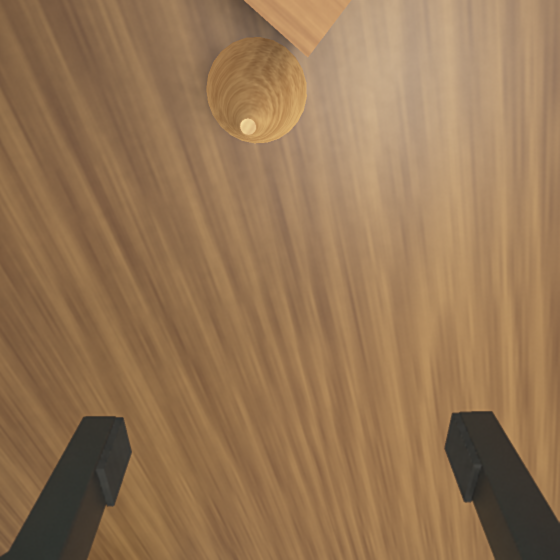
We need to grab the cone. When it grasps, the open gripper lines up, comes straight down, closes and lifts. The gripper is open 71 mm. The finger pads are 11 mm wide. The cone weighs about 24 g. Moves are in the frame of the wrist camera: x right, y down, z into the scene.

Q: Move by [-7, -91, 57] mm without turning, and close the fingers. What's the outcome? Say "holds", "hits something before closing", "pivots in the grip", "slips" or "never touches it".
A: holds
